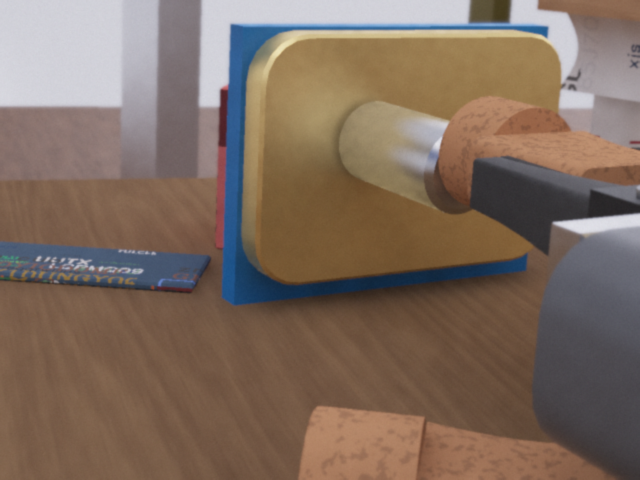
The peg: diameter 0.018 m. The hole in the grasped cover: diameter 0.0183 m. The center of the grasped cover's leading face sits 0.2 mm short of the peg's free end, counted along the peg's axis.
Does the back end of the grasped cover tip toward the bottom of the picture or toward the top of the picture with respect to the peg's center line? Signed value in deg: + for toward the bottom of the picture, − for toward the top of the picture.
0

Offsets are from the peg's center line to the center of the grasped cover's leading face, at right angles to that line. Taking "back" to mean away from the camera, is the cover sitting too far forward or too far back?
too far back

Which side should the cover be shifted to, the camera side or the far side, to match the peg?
The camera side, 2.7 mm.

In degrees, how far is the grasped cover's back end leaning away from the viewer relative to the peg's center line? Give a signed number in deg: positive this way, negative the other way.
0

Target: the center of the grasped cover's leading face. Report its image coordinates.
(484, 151)

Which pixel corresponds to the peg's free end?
(465, 172)

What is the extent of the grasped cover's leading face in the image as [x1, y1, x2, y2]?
[437, 96, 528, 206]

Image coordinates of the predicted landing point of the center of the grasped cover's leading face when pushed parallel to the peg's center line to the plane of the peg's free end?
(483, 151)
